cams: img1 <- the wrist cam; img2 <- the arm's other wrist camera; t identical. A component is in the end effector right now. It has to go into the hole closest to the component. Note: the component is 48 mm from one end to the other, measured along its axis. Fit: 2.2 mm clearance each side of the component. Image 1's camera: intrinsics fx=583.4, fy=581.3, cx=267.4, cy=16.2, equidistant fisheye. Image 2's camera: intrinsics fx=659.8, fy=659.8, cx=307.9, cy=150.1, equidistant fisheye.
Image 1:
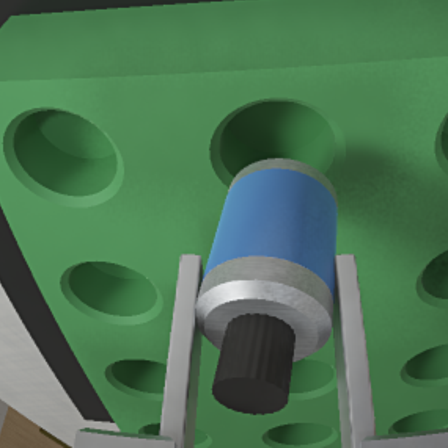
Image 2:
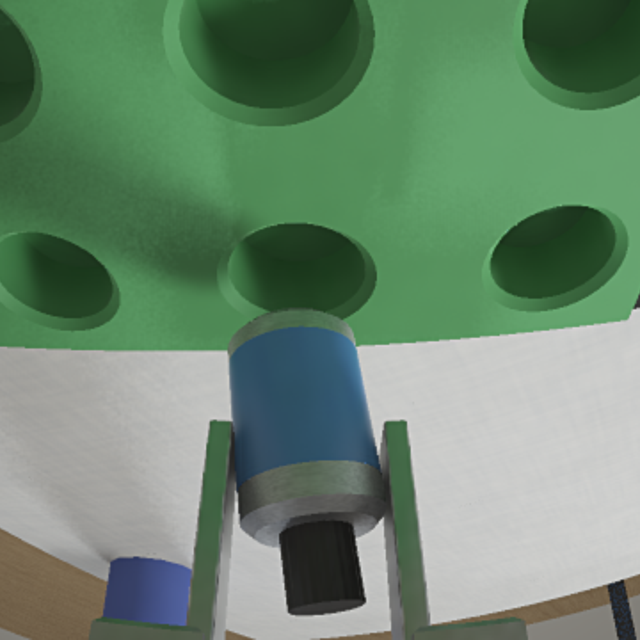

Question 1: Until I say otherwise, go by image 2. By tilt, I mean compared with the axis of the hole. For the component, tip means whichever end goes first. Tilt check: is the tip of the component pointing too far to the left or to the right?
left

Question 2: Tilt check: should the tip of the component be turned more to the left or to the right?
right

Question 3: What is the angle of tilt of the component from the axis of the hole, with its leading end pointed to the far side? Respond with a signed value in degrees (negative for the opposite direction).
-2.8
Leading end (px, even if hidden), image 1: (283, 196)
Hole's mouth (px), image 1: (277, 154)
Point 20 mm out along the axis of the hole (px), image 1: (279, 217)
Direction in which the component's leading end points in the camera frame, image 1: [0.12, -0.37, 0.92]
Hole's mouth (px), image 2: (296, 280)
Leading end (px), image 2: (290, 338)
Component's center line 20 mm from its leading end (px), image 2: (303, 440)
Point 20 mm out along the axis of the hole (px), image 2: (295, 367)
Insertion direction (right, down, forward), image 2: [0.00, -0.60, 0.80]
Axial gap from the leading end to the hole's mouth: 14 mm
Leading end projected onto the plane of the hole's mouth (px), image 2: (291, 280)
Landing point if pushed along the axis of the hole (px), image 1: (282, 154)

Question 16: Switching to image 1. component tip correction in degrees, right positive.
-6.8

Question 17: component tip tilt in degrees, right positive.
6.8
